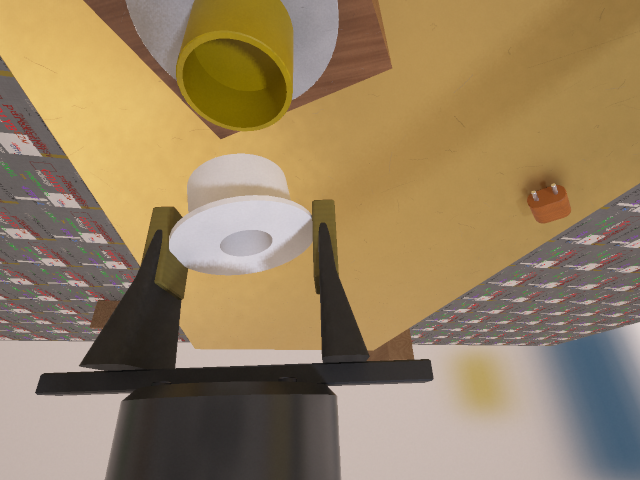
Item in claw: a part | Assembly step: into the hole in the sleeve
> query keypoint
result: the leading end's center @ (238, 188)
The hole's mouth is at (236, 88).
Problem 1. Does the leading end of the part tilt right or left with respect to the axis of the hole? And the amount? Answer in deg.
Left, 11°
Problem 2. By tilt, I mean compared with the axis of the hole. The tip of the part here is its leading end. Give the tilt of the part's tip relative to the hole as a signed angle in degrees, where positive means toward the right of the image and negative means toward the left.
-11°
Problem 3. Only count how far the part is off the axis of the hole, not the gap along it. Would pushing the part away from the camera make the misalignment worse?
Yes
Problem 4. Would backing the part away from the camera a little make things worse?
Yes
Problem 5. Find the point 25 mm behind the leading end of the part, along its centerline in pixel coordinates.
(246, 241)
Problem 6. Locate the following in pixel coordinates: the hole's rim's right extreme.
(285, 100)
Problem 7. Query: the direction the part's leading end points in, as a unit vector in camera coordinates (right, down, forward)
[-0.23, -0.85, 0.47]
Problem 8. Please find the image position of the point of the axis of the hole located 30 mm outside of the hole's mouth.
(228, 146)
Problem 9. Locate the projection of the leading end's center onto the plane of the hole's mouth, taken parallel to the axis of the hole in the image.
(244, 133)
